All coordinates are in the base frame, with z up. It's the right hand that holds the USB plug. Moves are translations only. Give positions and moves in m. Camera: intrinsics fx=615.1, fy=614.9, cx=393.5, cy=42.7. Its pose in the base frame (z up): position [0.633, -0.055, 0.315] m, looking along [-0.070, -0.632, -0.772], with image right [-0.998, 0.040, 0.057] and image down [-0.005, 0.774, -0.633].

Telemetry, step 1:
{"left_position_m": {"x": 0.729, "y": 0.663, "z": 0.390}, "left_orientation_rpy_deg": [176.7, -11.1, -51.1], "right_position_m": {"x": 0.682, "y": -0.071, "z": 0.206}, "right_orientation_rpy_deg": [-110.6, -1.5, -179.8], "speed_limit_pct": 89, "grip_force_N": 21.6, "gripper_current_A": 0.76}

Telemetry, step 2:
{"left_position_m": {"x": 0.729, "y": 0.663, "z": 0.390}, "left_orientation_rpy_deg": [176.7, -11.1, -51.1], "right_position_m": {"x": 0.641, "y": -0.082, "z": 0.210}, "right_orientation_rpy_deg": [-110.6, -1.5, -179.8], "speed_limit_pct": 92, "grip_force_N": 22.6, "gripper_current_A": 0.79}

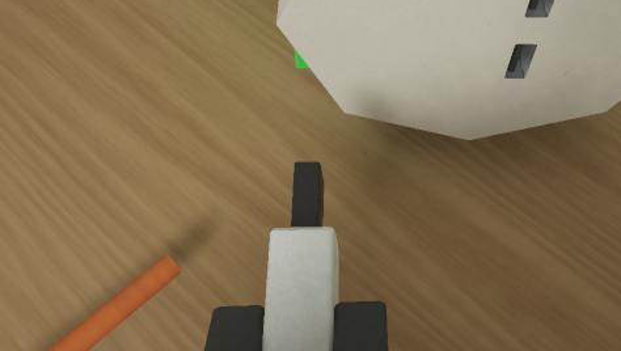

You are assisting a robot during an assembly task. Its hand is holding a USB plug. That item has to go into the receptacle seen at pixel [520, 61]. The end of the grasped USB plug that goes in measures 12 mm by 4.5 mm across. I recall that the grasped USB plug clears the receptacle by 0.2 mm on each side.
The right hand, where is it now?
{"x": 0.641, "y": -0.082, "z": 0.210}
